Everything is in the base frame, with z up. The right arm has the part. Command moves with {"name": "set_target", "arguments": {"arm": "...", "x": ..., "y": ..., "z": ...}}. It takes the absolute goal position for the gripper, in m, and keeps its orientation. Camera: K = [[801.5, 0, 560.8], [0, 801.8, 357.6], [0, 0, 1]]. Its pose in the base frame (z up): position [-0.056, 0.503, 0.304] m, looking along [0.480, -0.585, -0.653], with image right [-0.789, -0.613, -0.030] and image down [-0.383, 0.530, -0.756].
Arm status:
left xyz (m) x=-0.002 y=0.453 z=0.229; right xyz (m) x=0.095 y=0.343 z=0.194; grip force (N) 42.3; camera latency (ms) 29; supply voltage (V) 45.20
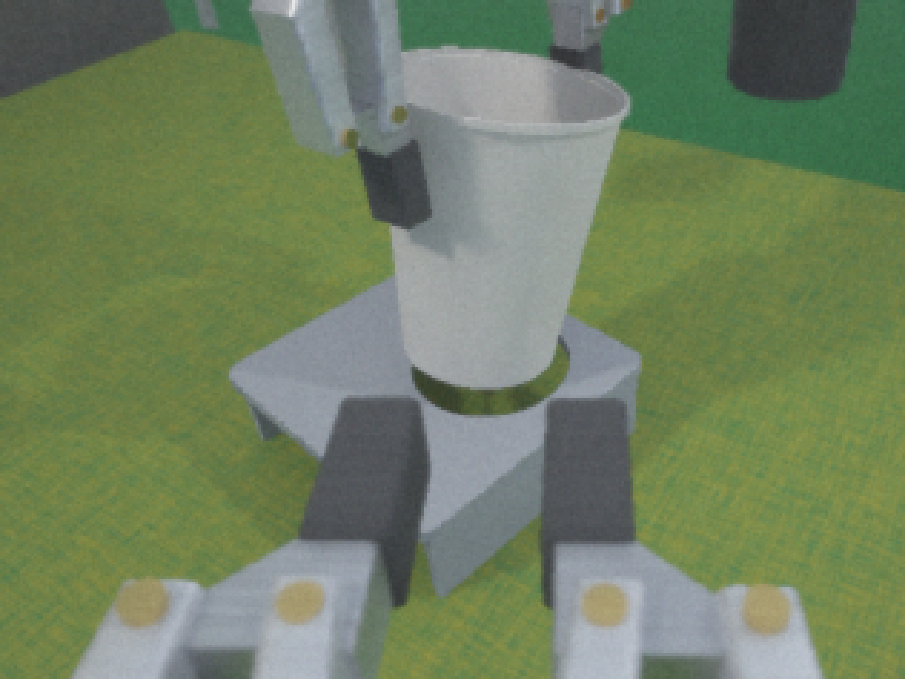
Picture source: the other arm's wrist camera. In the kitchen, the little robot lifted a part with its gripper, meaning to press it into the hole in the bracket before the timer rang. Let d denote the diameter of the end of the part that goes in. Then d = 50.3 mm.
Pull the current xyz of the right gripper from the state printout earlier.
x=0.095 y=0.343 z=0.194

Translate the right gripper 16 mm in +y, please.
{"name": "set_target", "arguments": {"arm": "right", "x": 0.095, "y": 0.359, "z": 0.194}}
